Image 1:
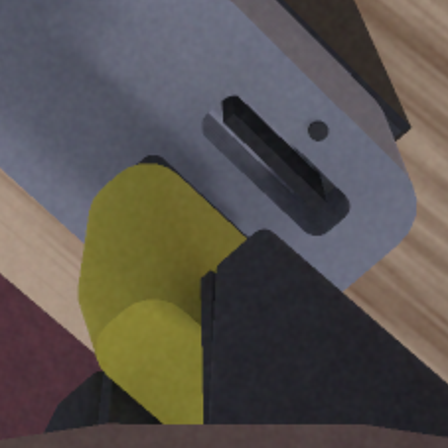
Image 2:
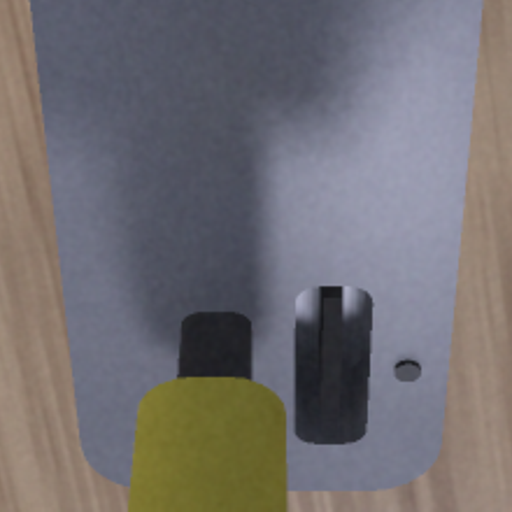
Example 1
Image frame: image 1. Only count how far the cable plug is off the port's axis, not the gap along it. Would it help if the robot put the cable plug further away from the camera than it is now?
No

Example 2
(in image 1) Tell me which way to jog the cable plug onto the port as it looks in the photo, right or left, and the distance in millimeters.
Right, 8 millimeters
